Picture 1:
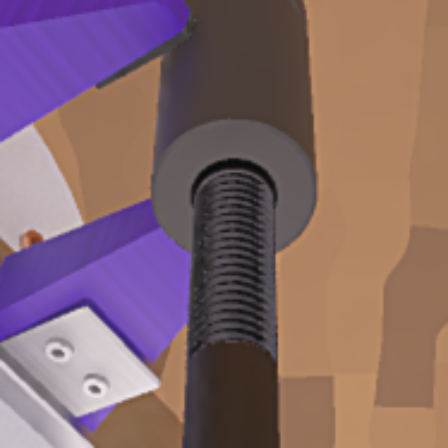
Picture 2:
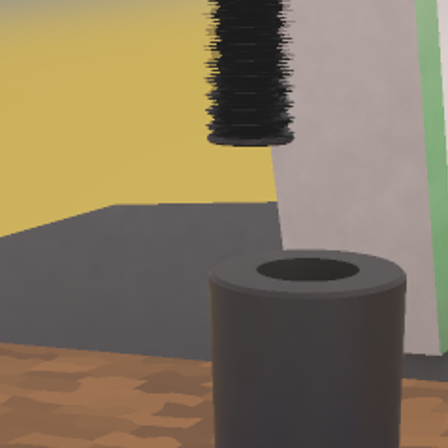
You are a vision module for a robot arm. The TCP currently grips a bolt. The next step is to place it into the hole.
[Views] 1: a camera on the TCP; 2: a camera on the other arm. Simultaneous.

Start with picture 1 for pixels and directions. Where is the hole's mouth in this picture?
[233, 196]
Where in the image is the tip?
[233, 202]
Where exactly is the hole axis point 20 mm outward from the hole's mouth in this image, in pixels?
[232, 316]
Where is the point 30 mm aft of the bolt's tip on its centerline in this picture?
[231, 411]
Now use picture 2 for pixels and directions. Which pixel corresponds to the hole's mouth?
[307, 269]
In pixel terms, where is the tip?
[250, 141]
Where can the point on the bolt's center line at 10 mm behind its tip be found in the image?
[248, 18]
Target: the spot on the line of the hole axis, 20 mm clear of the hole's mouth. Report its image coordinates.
[309, 25]
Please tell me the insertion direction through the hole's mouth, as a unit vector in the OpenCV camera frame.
[0.00, 0.91, 0.41]
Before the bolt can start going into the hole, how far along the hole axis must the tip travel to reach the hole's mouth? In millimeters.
10.4 mm
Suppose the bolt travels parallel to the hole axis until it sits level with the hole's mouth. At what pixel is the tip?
[252, 259]
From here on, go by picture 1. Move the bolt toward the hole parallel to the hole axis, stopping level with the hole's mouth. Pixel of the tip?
[234, 143]
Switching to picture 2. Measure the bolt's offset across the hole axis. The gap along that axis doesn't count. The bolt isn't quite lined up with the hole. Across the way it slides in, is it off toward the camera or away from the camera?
away
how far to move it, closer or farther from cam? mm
closer, 3.8 mm
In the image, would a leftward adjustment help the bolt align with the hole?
No
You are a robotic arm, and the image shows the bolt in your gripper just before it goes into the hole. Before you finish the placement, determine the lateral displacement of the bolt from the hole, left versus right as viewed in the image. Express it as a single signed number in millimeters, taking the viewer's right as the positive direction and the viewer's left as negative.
-5.0 mm
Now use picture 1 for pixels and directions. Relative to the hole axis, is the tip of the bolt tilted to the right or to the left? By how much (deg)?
0°
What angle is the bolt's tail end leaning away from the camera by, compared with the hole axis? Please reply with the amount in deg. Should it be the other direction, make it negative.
0
